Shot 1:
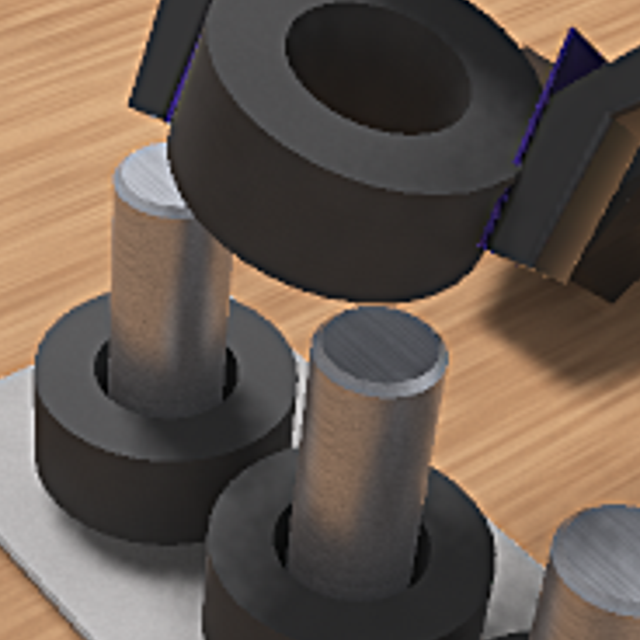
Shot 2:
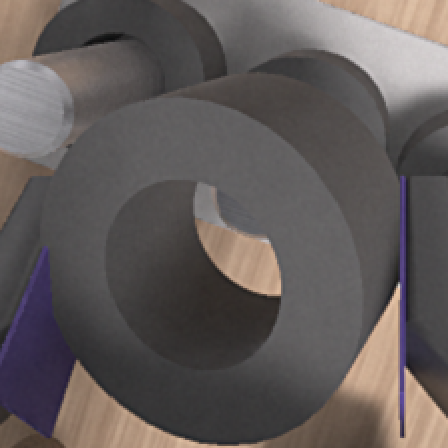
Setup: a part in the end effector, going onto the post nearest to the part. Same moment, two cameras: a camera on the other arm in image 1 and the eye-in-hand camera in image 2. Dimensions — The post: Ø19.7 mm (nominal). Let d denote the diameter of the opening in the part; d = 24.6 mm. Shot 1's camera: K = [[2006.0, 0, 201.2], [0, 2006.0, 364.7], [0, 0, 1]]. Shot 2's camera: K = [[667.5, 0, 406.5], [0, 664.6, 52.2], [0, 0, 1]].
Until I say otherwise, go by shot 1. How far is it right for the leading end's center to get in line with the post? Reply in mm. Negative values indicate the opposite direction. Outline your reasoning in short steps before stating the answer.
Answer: Leading end at [330, 179], post at [380, 343]
Gap along the axis ≈ 28.3 mm
Pushed straight on, it lands at [312, 341]
Its miss has a component of 68.1 px left
Scale that way ≈ 7.07 px/mm
Offset = 68.1 / 7.07 = 9.6 mm
Answer: 9.6

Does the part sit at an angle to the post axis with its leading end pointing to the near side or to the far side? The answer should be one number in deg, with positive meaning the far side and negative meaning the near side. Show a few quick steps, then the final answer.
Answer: Leading end at [330, 179]
10 mm back along its center line: [354, 124]
If it were straight, that would be at [337, 116]
The difference has a component of 3.7 px to the near side
At about 4.39 px/mm, that's 3.7 / 4.39 = 0.8 mm
Its tail end leans asin(0.8 / 10) = 5° that way, so its leading end points to the far side
Answer: 5
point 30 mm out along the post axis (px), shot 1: [405, 171]
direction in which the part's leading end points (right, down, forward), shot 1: [-0.26, 0.64, 0.72]
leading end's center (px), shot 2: [265, 218]
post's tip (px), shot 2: [258, 193]
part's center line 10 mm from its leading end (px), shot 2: [231, 244]
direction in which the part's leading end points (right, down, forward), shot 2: [0.26, -0.12, 0.96]
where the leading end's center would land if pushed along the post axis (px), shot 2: [299, 166]

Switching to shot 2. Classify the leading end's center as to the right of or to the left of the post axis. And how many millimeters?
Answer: right, 8.1 mm

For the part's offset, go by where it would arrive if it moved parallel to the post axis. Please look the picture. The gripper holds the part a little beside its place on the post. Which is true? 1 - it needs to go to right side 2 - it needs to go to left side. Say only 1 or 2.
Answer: 2
